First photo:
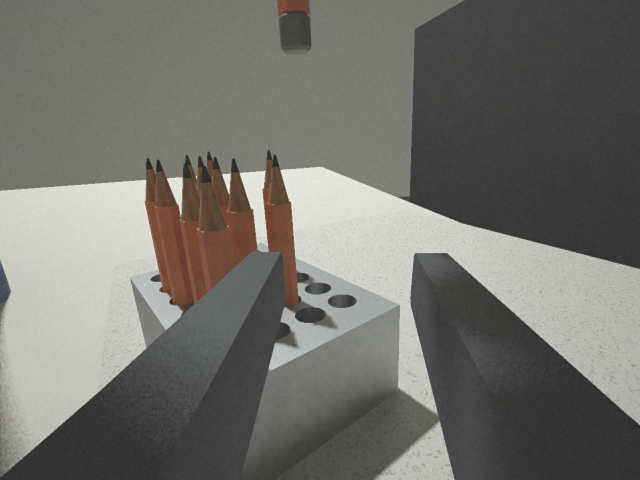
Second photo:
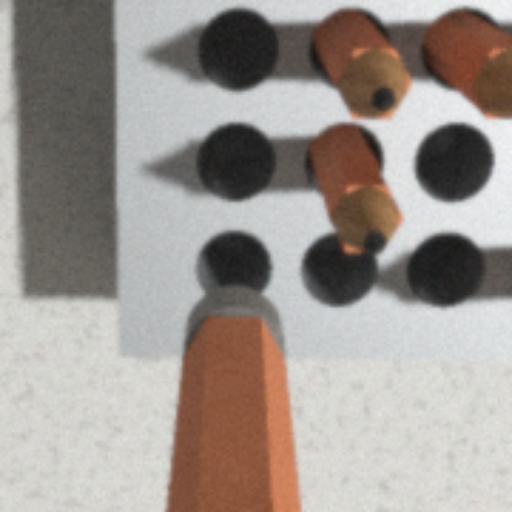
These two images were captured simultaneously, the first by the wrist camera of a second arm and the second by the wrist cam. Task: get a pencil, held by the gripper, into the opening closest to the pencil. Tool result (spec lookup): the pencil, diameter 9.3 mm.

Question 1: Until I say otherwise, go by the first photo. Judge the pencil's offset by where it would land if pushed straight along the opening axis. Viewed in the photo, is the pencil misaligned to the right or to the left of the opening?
Right

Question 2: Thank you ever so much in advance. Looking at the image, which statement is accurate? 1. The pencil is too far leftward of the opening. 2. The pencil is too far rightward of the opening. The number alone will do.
2

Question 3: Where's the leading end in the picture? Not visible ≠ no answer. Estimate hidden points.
(296, 52)

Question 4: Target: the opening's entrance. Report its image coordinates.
(310, 314)

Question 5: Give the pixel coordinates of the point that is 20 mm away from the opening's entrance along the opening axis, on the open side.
(307, 265)

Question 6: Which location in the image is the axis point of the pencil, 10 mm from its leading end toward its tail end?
(294, 13)

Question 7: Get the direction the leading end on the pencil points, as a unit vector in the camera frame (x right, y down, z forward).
[0.05, 0.95, 0.31]

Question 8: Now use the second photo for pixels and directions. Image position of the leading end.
(234, 330)

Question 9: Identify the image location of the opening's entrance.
(236, 162)

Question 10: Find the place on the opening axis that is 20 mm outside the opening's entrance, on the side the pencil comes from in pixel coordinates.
(236, 187)

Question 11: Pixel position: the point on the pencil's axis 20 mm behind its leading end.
(233, 396)

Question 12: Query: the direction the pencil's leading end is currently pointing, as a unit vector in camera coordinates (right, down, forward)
[0.07, -0.39, 0.92]

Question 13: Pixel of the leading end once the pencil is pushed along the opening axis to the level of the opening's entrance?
(234, 169)

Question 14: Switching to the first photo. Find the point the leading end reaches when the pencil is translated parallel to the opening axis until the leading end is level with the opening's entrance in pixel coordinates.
(312, 314)
